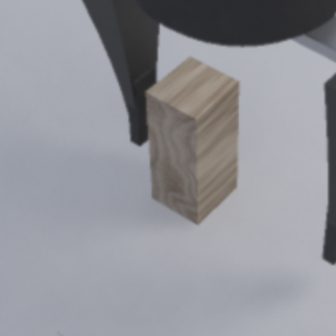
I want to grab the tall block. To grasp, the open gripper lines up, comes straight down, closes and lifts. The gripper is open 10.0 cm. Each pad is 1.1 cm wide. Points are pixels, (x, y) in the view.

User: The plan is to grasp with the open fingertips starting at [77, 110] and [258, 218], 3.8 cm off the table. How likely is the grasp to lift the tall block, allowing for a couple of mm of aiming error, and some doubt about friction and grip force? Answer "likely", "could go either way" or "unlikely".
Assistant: could go either way
